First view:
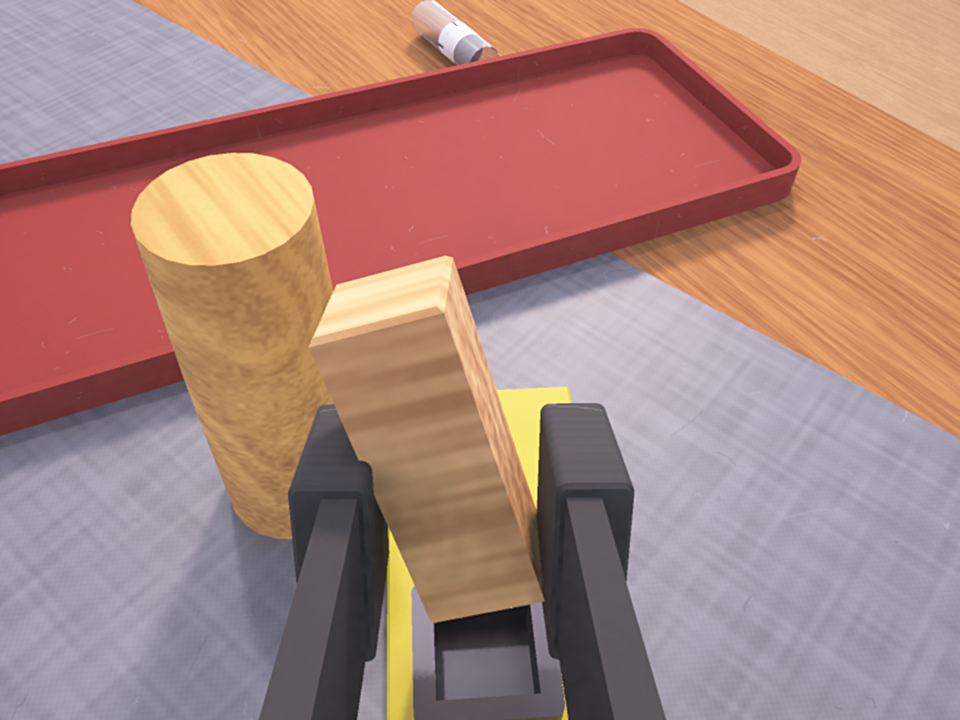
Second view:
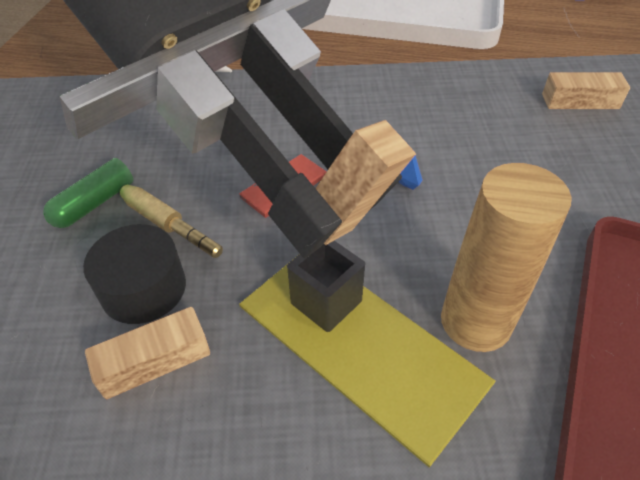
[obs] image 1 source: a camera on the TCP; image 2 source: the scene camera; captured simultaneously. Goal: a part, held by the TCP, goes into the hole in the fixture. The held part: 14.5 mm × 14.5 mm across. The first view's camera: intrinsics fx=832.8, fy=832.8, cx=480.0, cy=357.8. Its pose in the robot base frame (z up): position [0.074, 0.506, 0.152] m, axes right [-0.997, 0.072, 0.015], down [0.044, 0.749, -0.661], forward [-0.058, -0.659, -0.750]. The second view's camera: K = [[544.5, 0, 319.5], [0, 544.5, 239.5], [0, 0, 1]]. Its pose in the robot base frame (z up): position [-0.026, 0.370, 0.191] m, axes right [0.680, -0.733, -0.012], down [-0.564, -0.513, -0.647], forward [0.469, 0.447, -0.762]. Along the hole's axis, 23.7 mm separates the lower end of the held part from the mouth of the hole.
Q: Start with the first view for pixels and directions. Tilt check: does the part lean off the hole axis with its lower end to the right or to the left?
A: Right
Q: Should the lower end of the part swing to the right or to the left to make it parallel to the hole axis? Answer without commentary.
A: Left
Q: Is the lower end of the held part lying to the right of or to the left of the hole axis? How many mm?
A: 0.2 mm right
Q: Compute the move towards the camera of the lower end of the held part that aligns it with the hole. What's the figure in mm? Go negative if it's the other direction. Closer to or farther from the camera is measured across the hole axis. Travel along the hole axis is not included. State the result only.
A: -0.2
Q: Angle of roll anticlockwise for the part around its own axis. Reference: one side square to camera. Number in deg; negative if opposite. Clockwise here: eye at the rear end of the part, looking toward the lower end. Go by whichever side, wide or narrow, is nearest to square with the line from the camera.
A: -16
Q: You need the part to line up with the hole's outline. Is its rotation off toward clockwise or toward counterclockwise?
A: It's off toward clockwise.
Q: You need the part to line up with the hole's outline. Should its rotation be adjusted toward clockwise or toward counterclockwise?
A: It should be adjusted toward counterclockwise.
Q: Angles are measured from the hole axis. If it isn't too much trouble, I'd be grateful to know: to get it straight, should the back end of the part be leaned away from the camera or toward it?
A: Toward
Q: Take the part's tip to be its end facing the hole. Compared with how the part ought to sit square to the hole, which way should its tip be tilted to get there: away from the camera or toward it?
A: Away from the camera
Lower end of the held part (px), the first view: (489, 574)
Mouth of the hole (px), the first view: (484, 645)
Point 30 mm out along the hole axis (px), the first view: (489, 549)
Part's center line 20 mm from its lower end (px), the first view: (443, 452)
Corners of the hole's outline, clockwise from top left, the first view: (432, 601), (529, 595), (540, 693), (436, 700)
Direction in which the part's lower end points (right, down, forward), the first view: [0.28, 0.84, 0.46]
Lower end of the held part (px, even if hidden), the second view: (325, 222)
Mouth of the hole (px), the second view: (326, 264)
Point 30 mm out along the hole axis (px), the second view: (325, 210)
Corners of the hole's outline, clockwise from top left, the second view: (297, 265), (325, 242), (354, 263), (327, 287)
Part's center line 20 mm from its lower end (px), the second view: (352, 186)
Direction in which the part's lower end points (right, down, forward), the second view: [-0.43, 0.55, 0.71]
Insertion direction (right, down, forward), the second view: [0.01, 0.65, 0.76]
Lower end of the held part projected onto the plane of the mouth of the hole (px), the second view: (325, 264)
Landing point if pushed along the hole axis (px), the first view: (486, 646)
